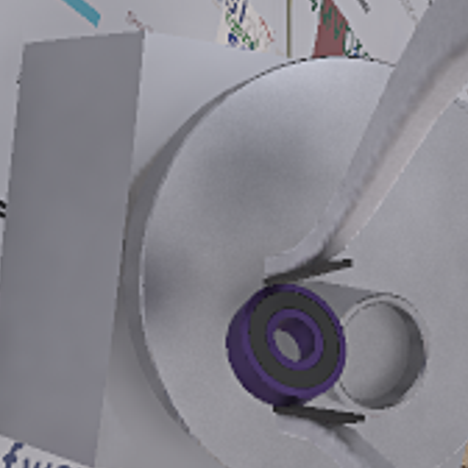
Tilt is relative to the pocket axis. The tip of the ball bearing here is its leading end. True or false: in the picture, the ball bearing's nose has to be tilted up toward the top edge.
True
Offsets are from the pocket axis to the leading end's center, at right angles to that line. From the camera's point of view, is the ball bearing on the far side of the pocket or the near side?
The near side
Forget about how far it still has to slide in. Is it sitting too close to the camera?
Yes
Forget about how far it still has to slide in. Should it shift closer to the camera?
No
